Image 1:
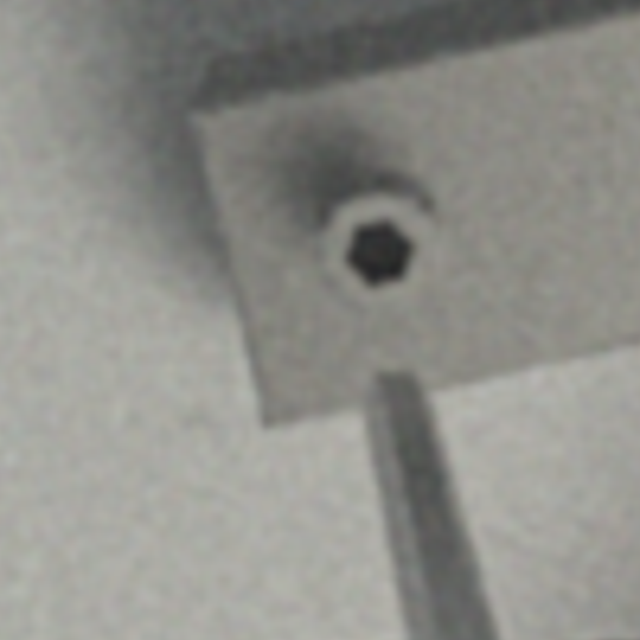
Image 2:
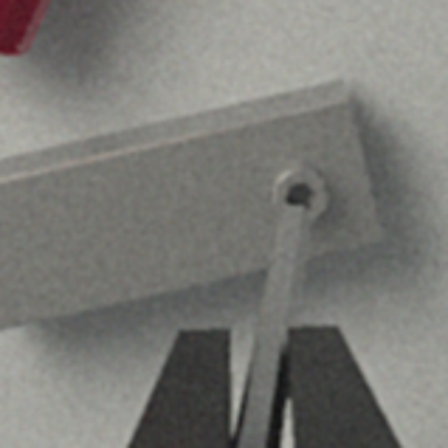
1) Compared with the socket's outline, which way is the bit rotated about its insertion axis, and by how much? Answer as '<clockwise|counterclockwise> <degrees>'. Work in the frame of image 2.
clockwise 11
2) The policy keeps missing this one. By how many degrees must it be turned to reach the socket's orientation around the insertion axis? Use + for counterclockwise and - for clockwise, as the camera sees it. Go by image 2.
11°
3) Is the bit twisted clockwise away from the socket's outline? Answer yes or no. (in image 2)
Yes
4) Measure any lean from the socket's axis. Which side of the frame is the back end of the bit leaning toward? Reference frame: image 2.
Left
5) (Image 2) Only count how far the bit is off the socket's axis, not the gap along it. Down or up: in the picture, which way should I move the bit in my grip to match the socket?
down
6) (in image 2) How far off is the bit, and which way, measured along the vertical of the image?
3 mm toward the top
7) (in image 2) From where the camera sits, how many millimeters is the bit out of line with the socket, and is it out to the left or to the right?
2 mm, to the left
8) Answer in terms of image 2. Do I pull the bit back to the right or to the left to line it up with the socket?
right
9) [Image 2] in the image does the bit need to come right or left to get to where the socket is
right
